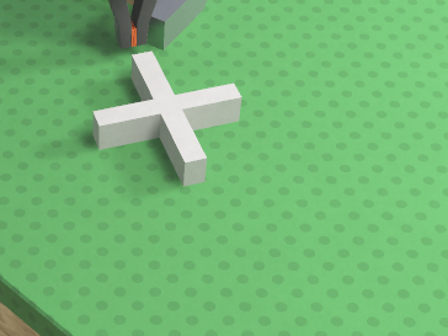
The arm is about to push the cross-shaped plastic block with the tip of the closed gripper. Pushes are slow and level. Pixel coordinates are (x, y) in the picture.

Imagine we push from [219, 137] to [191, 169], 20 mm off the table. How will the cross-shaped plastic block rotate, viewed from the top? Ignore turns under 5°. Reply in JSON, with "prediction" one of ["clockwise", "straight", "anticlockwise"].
{"prediction": "clockwise"}
